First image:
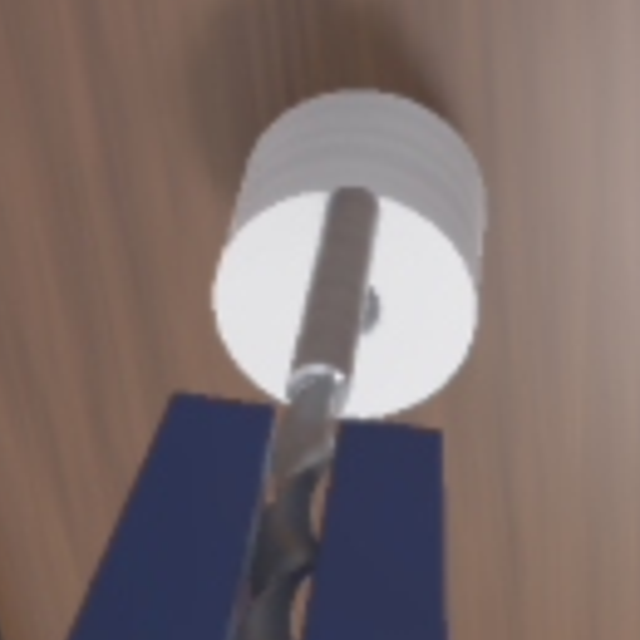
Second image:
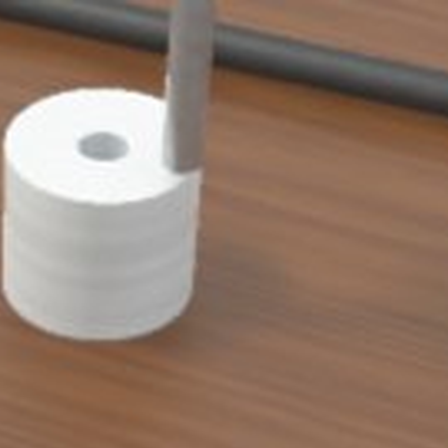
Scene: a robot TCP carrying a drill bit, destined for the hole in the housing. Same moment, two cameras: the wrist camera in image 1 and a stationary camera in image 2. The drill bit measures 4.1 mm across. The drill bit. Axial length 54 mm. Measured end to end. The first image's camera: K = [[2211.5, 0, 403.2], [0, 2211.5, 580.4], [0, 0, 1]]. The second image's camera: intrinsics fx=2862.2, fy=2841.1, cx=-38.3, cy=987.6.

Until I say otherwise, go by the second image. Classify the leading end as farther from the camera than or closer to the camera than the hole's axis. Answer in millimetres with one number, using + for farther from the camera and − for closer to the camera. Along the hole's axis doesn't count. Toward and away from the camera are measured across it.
-4.9

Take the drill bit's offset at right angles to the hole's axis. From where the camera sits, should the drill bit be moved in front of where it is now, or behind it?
behind

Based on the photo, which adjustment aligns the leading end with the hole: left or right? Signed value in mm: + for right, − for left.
-7.6

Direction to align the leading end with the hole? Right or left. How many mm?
Left, 7.6 mm
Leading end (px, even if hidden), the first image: (353, 209)
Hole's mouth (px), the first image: (344, 308)
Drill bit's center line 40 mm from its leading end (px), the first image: (287, 543)
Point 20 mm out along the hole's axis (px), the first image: (316, 463)
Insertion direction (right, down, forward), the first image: [0.07, -0.61, 0.79]
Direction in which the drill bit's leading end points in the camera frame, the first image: [0.08, -0.61, 0.79]
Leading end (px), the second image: (181, 165)
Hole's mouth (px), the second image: (103, 144)
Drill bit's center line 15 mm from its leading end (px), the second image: (192, 26)
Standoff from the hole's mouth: 1.3 mm
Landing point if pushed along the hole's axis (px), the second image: (180, 176)
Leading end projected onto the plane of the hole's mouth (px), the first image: (355, 200)

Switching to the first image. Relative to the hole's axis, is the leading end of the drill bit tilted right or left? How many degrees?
0 degrees

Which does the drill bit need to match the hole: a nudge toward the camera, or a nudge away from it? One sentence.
It needs a nudge away from the camera.

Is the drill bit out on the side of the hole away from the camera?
No
